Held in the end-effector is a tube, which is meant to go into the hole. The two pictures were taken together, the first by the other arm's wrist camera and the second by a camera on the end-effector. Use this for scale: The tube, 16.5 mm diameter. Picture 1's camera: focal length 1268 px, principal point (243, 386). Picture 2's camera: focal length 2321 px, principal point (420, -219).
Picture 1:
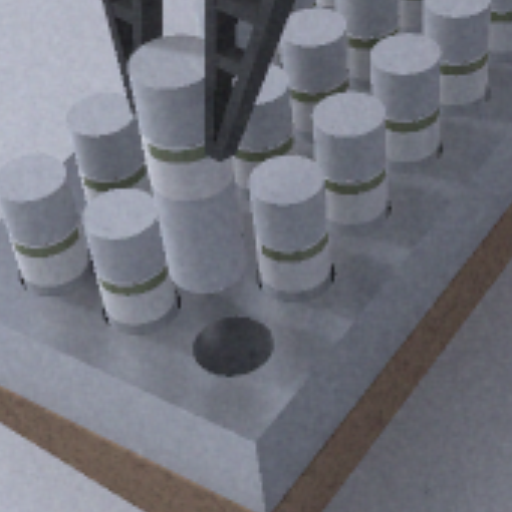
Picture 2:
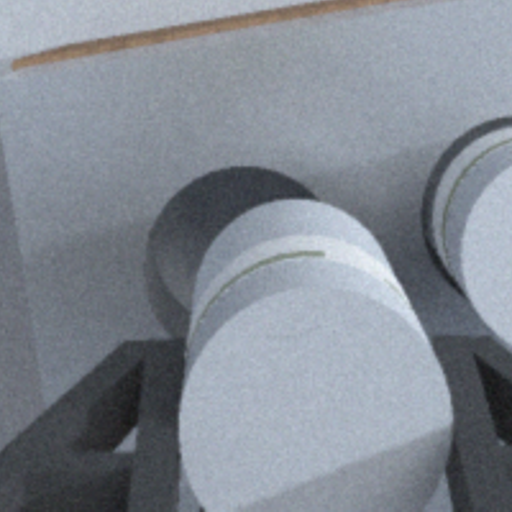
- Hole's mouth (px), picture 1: (233, 346)
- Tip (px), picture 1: (208, 268)
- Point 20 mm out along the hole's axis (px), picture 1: (223, 282)
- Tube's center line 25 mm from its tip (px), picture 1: (192, 177)
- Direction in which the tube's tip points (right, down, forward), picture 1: [0.10, 0.65, 0.75]
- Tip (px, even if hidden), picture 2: (294, 298)
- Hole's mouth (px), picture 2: (243, 266)
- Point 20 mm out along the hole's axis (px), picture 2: (244, 298)
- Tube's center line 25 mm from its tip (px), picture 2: (303, 349)
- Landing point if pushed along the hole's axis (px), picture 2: (287, 264)
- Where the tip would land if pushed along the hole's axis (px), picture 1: (219, 338)
